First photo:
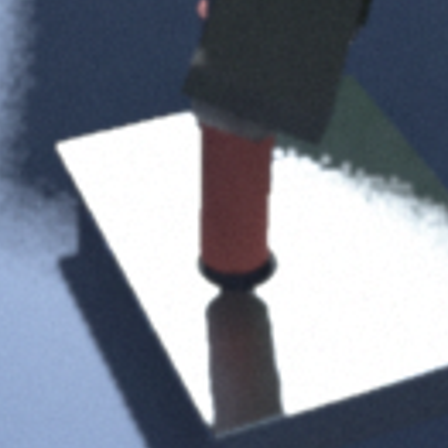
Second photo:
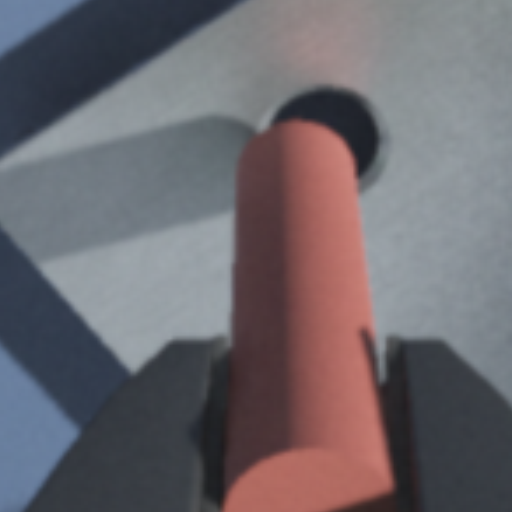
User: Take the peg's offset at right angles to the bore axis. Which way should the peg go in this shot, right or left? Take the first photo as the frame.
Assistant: It should go right.

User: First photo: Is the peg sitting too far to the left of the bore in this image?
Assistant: Yes

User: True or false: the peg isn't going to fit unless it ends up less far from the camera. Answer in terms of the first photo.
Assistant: False
